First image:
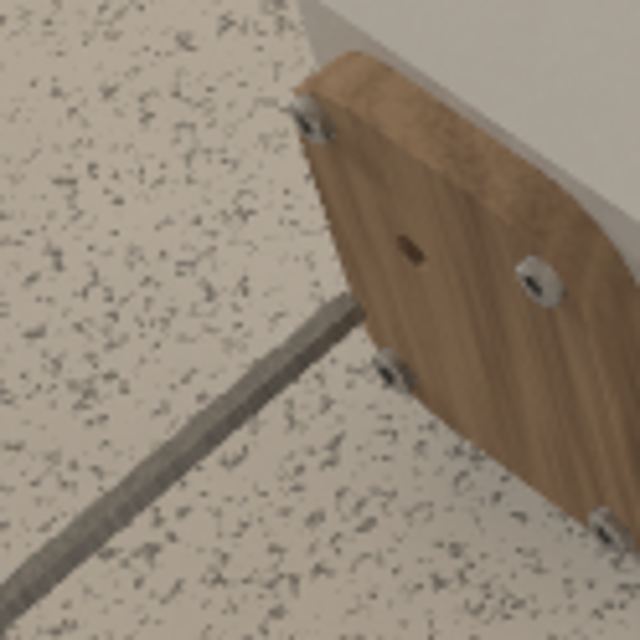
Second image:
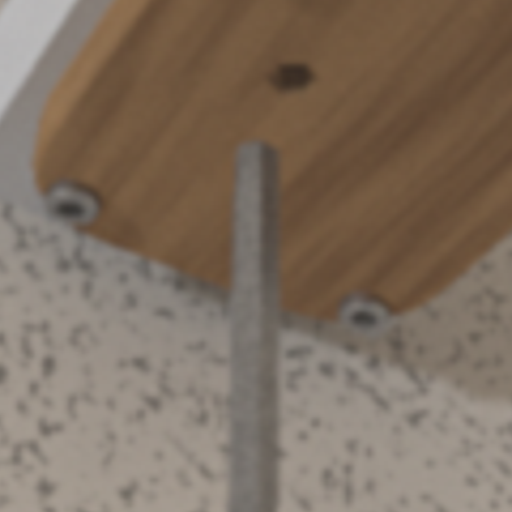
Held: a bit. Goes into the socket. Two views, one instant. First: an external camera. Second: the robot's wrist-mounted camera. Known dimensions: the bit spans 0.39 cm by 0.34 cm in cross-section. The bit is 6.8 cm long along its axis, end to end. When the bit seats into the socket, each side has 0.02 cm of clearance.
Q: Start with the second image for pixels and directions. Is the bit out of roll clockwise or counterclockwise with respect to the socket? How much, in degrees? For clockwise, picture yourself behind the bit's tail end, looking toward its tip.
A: Unclear from this view: somewhere between 1° counterclockwise and 32° counterclockwise. A closer look or another angle would help.
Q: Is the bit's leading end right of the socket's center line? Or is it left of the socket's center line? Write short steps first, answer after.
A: Tip at [256, 152], socket at [293, 80]
Gap along the axis ≈ 6.6 mm
Pushed straight in, it lands at [262, 92]
Its miss has a component of 29.8 px left
Scale that way ≈ 11.96 px/mm
Offset = 29.8 / 11.96 = 2.5 mm
=> left
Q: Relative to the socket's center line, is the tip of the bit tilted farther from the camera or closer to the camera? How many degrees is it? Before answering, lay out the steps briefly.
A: Tip at [256, 152]
30 mm back along its center line: [252, 478]
If it were straight, that would be at [229, 471]
The difference has a component of 5.8 px farther from the camera
At about 6.78 px/mm, that's 5.8 / 6.78 = 0.9 mm
Its tail end leans asin(0.9 / 30) = 2° that way, so its tip points closer to the camera
=> closer, 2°
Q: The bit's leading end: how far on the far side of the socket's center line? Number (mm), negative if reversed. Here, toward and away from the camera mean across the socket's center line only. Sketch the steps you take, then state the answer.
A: The second image: tip at [256, 152], socket at [293, 80]
The first image: tip at [353, 304], socket at [412, 251]
Let g be the gap along the axis, d the offset away from the second image's camera, and s the offset to the right in the second image
s ≈ -2.5 mm
In the second image it looks 6.1 mm out along the axis: 0.74 g + 0.67 d + 0.01 s = 6.1
In the first image it looks 0.6 mm across the axis (down is positive): 0.9 d + 0.43 s = 0.6
Solving: g = 6.6 mm, d = 1.9 mm
=> 1.9
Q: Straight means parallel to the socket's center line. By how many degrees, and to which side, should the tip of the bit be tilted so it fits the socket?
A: 3° to the right
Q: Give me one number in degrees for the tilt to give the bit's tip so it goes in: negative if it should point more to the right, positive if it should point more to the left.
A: -3°
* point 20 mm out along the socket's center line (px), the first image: [245, 380]
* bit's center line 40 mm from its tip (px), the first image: [27, 584]
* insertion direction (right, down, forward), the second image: [0.07, -0.83, 0.56]
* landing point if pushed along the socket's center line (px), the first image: [407, 262]
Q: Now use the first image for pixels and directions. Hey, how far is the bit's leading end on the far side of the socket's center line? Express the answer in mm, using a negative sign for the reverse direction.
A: 3.0
